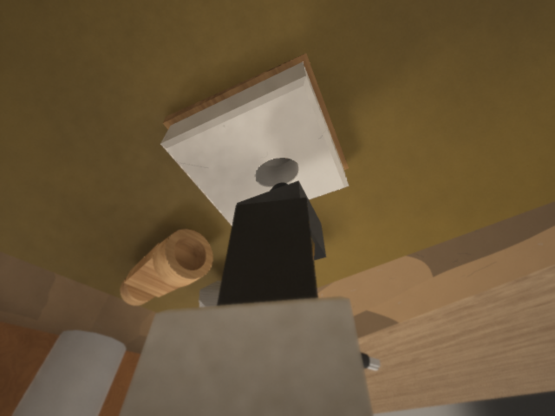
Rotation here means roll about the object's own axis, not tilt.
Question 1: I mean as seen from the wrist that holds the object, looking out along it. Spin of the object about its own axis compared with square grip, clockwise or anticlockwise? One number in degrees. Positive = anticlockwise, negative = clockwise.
16.3
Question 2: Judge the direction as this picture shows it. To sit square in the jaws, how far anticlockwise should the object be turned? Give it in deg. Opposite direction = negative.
-16.3
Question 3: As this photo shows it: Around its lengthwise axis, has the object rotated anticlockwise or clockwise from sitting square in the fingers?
Anticlockwise
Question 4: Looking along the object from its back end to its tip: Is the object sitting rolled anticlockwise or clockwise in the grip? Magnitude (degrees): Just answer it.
Anticlockwise, 16.3°
